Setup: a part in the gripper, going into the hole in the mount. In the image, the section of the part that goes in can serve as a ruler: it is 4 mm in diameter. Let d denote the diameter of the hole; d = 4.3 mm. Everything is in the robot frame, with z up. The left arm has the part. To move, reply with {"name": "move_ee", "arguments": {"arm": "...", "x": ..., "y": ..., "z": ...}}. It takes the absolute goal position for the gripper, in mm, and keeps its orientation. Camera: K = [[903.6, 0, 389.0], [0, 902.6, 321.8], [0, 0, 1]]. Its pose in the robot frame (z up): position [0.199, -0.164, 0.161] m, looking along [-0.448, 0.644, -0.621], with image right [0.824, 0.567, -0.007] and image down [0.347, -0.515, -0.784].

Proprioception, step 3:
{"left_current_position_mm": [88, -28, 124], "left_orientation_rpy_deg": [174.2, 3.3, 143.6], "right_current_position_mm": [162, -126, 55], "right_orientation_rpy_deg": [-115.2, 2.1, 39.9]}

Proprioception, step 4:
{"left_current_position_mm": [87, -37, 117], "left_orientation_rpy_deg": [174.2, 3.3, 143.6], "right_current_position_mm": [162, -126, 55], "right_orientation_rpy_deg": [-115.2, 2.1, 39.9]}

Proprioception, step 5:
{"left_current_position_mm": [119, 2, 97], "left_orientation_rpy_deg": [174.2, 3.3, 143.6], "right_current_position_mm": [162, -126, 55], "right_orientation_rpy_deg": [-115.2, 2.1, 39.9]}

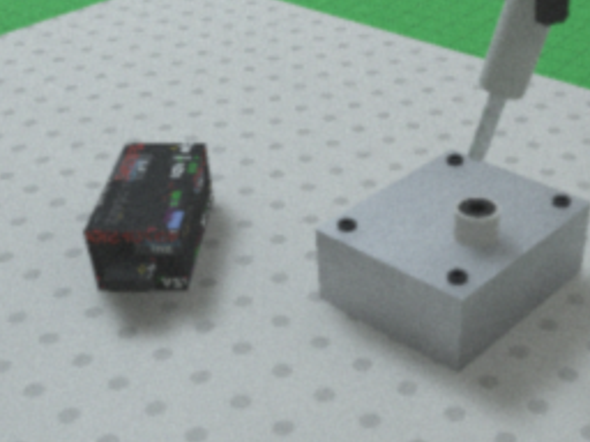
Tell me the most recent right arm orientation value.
[-115.2, 2.1, 39.9]
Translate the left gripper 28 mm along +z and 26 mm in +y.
{"name": "move_ee", "arguments": {"arm": "left", "x": 119, "y": 28, "z": 125}}
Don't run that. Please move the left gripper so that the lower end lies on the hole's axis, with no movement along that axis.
{"name": "move_ee", "arguments": {"arm": "left", "x": 121, "y": 1, "z": 97}}
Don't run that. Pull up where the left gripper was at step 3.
[88, -28, 124]
